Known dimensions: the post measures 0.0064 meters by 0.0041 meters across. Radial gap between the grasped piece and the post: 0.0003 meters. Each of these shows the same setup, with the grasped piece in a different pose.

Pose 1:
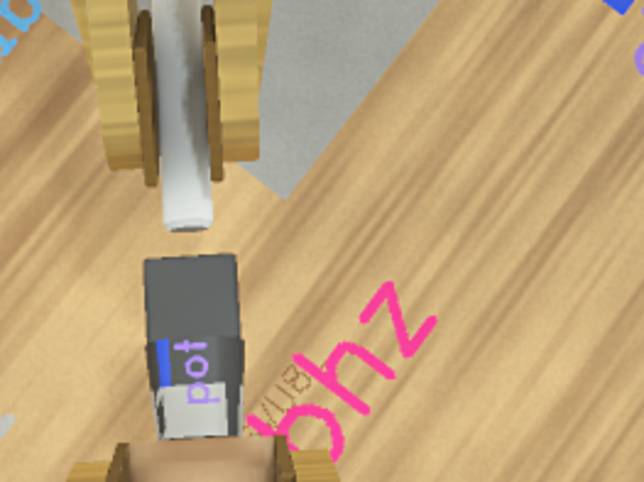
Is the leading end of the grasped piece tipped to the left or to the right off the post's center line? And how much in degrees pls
0°
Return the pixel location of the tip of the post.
(188, 229)

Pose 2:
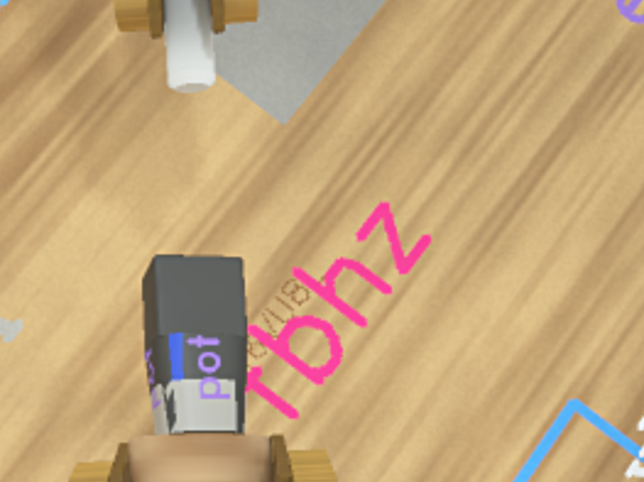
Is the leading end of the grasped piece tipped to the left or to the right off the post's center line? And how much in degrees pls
0°
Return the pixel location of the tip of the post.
(191, 87)

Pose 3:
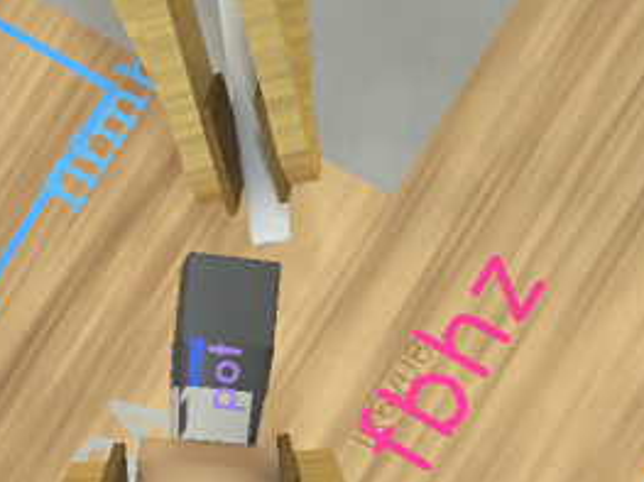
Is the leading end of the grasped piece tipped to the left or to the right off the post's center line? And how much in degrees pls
13° right
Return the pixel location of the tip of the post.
(272, 242)

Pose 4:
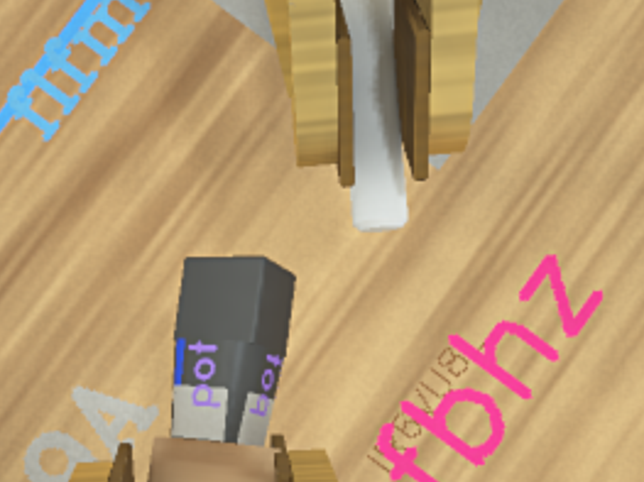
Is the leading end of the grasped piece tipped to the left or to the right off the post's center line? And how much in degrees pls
11° right
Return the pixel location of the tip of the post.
(380, 229)

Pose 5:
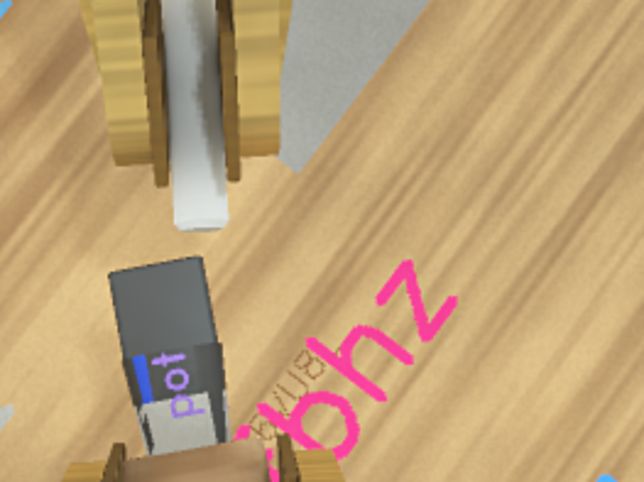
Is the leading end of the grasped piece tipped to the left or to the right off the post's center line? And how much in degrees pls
7° left
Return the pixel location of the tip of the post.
(201, 230)

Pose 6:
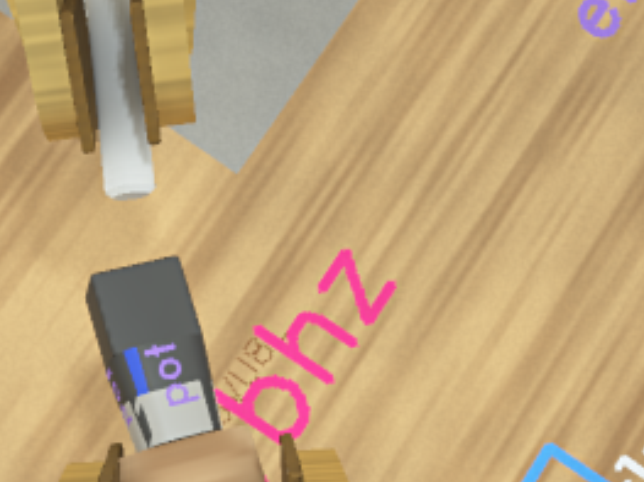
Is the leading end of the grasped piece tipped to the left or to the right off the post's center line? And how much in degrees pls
10° left
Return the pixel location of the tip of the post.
(130, 196)

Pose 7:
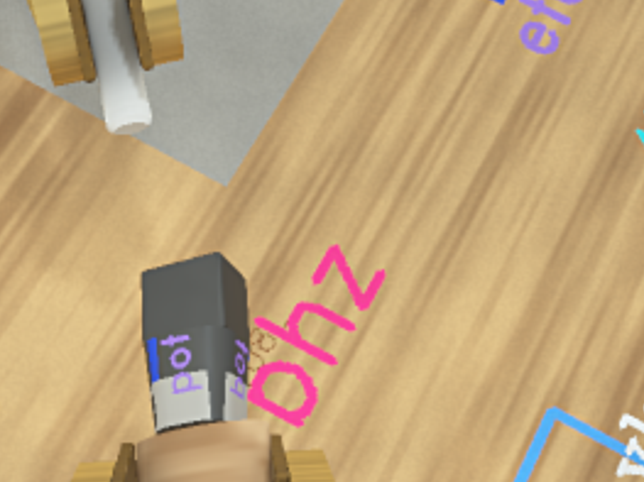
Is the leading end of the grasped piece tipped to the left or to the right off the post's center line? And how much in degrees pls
9° right
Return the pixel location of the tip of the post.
(130, 128)
